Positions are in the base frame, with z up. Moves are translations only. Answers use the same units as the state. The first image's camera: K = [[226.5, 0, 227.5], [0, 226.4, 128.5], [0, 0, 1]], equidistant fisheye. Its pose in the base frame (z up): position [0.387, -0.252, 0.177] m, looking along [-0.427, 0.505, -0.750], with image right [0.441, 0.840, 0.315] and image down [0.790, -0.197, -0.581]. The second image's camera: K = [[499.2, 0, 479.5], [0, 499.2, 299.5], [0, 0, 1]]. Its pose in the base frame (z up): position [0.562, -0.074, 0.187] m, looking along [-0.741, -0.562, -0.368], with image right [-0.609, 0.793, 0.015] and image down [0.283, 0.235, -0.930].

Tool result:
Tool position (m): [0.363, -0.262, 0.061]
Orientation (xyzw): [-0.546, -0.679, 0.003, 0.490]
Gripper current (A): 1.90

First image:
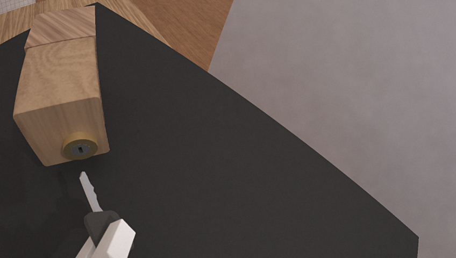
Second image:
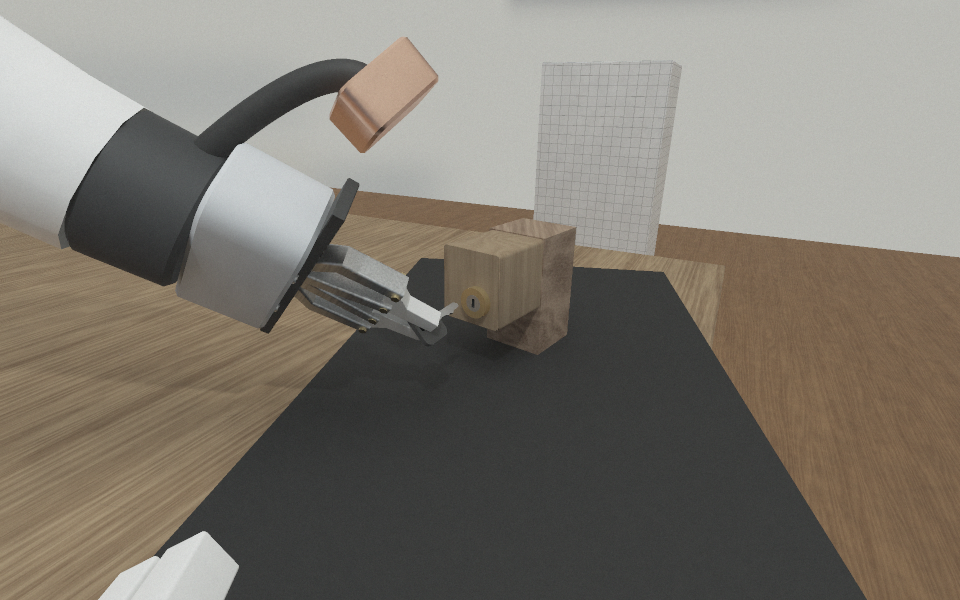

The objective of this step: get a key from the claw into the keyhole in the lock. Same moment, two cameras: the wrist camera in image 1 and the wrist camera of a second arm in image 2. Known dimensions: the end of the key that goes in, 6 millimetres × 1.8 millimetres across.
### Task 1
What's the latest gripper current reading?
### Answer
1.90 A
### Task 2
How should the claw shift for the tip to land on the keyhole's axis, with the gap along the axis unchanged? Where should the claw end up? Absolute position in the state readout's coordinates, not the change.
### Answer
[0.363, -0.262, 0.057]
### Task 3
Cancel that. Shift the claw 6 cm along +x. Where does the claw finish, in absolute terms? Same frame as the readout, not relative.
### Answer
[0.423, -0.262, 0.061]
